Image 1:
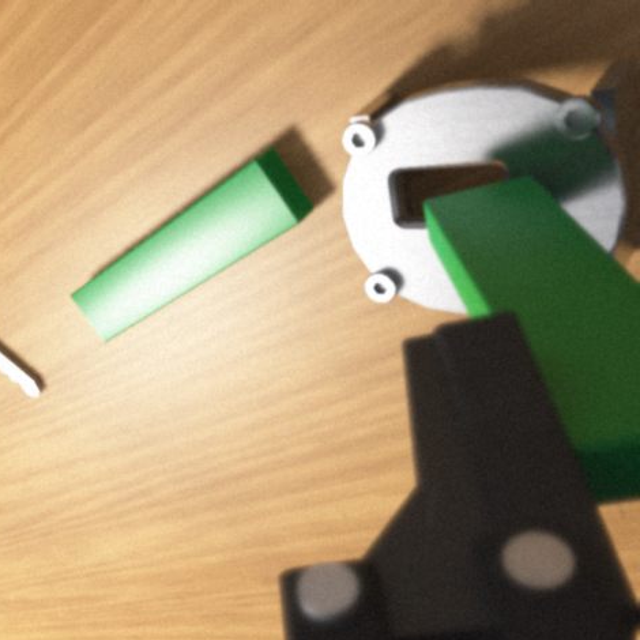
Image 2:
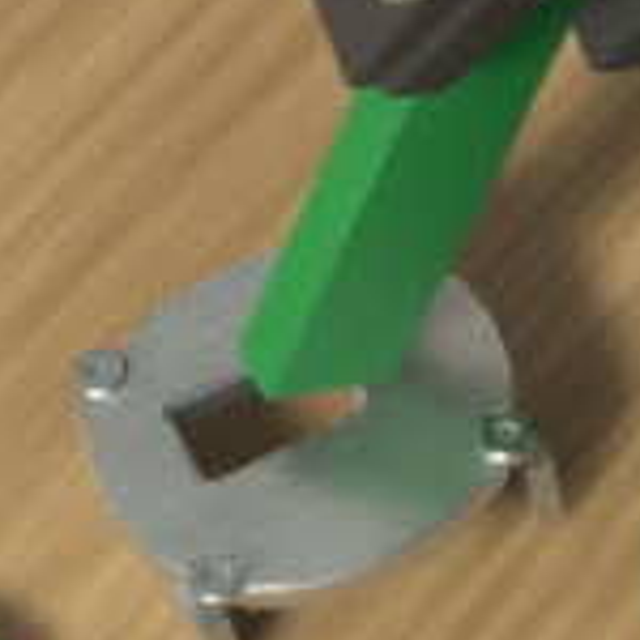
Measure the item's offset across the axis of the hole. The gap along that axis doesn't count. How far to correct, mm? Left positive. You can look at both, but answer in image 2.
5.6 mm
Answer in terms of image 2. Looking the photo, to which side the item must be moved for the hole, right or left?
Left
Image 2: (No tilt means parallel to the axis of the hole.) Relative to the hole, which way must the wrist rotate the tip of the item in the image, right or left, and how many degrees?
Right, 29 degrees
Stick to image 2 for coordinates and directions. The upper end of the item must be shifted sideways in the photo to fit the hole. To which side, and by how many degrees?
Left, 29°
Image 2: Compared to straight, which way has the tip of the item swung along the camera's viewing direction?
Toward the camera
